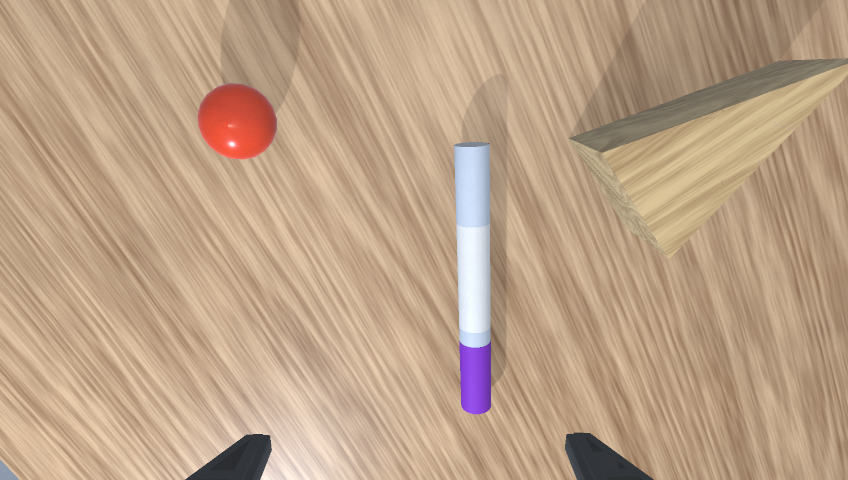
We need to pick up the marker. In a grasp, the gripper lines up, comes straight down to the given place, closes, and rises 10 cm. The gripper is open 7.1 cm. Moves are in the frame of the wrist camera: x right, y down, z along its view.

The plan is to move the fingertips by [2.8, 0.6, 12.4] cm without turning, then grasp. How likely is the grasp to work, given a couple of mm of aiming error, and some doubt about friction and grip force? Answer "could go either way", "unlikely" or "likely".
unlikely

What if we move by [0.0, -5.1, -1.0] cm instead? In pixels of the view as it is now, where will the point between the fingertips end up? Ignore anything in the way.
[418, 229]

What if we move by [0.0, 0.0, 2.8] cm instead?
[419, 403]
